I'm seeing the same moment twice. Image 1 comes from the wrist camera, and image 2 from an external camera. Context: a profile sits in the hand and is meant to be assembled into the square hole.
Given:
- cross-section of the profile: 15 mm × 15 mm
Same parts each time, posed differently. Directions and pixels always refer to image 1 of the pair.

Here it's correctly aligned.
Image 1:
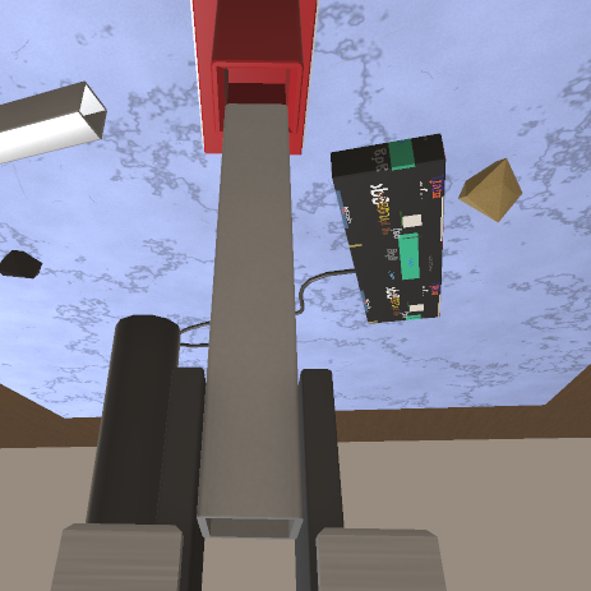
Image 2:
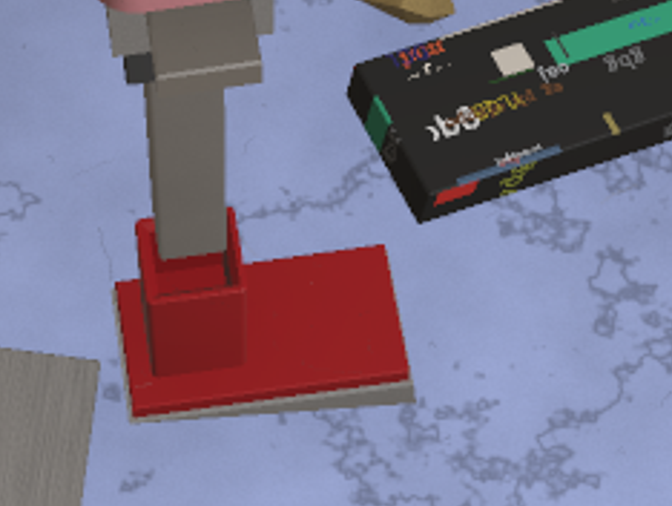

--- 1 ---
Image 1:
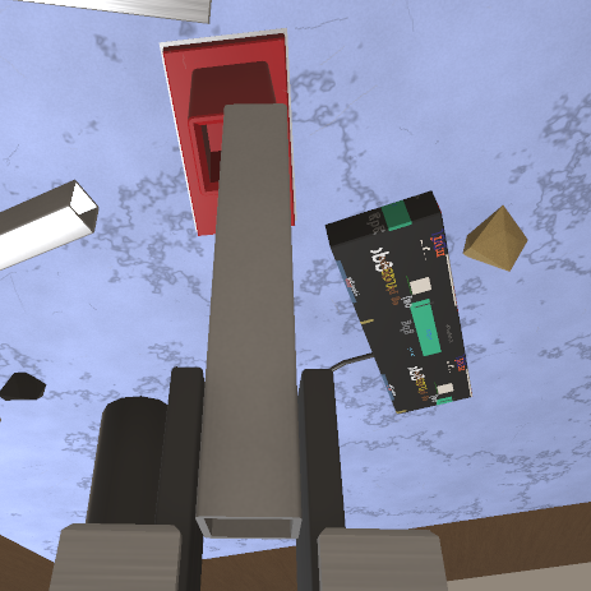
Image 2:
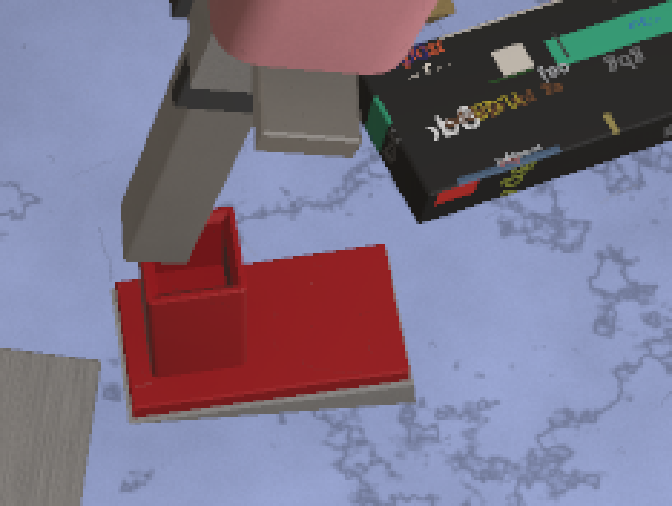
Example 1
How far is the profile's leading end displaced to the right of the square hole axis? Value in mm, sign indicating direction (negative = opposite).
5.4

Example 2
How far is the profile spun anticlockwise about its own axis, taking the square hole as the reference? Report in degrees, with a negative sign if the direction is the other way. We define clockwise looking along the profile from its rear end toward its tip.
-3.5

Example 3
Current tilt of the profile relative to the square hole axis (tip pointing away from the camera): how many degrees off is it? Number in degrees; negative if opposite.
-13.9

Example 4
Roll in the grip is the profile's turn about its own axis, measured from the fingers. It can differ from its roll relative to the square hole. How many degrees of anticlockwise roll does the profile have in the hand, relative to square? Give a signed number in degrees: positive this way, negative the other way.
2.1
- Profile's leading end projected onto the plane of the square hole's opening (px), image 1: (255, 125)
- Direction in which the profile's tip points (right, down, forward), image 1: [0.02, -0.81, 0.59]
